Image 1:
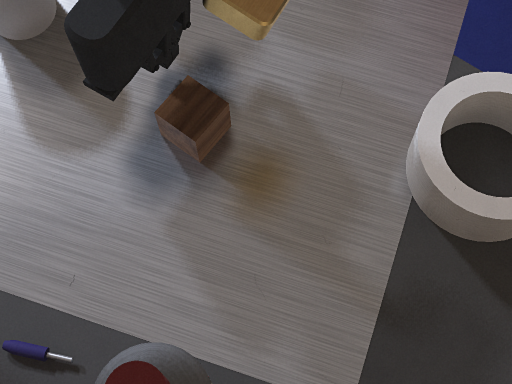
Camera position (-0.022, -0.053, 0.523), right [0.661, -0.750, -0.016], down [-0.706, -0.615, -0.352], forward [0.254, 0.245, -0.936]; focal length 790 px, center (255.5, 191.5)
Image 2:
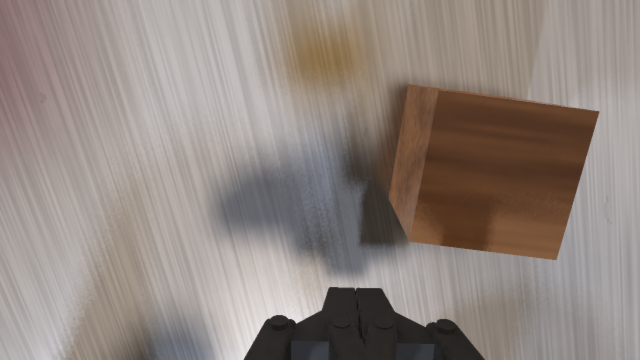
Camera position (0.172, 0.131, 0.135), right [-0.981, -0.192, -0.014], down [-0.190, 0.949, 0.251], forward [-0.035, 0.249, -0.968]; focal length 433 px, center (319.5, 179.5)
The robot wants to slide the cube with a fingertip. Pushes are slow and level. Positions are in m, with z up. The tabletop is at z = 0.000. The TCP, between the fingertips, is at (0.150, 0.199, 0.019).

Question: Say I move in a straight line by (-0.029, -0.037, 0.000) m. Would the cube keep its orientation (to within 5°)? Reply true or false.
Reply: false
